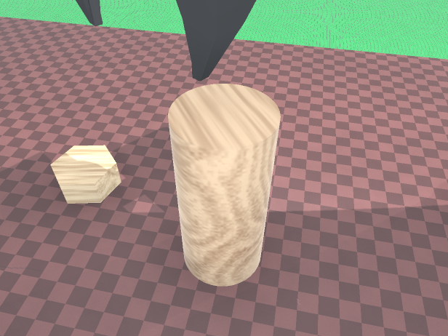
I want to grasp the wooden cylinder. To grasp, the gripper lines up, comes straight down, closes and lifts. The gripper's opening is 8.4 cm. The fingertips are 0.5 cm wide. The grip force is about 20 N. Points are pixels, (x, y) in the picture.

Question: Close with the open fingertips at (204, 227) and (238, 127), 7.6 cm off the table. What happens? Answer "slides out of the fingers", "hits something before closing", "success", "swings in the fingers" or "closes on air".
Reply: success
